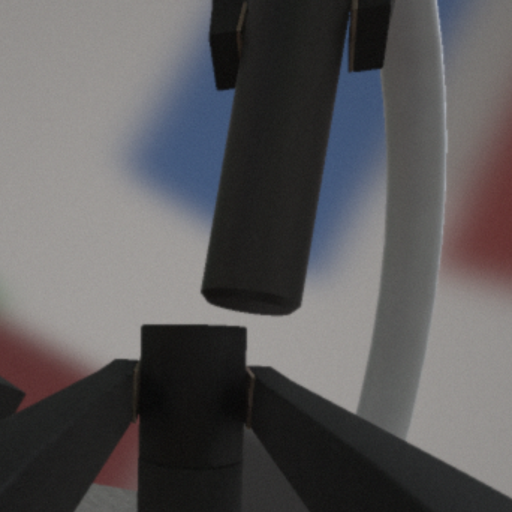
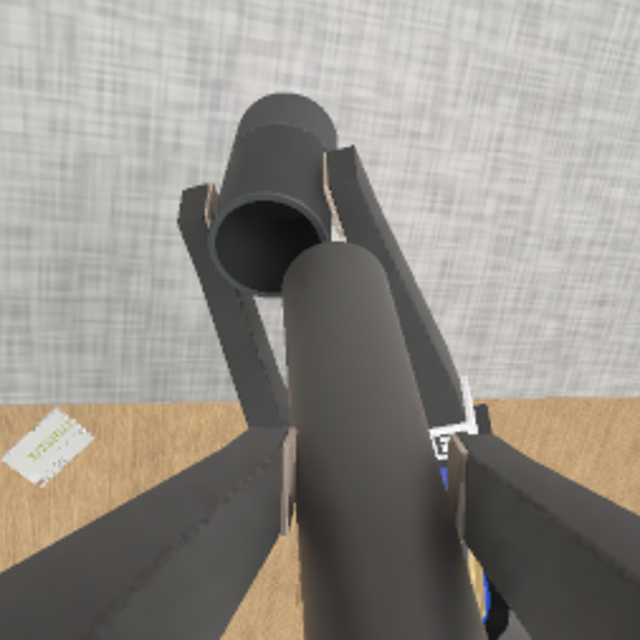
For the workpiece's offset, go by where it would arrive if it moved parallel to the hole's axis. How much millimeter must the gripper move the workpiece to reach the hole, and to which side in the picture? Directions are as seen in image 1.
14.9 mm to the left
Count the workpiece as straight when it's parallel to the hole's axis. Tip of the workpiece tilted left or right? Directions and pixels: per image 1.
Left
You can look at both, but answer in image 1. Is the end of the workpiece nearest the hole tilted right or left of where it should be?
left
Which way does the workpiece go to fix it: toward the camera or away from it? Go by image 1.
Away from the camera, 10.4 mm.
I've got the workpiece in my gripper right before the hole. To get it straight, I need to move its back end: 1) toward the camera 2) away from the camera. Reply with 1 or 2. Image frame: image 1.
1
